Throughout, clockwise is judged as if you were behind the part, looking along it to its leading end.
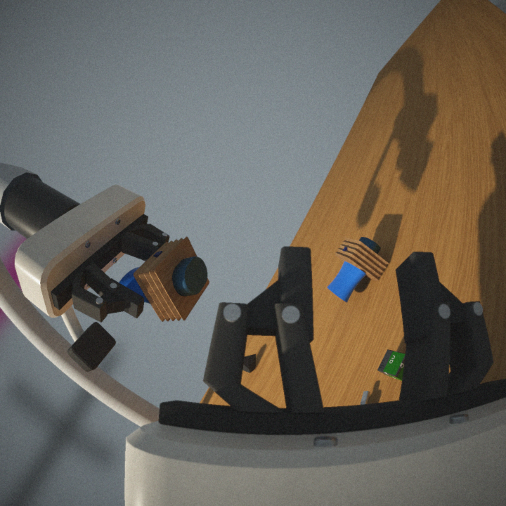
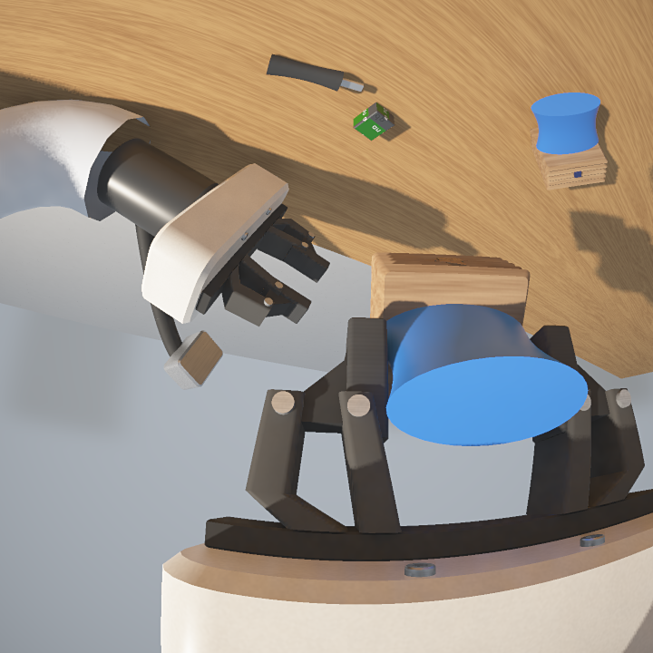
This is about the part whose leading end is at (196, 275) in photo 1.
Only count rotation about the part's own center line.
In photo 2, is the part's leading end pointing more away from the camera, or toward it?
away
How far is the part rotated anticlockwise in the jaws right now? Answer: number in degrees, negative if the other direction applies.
+2
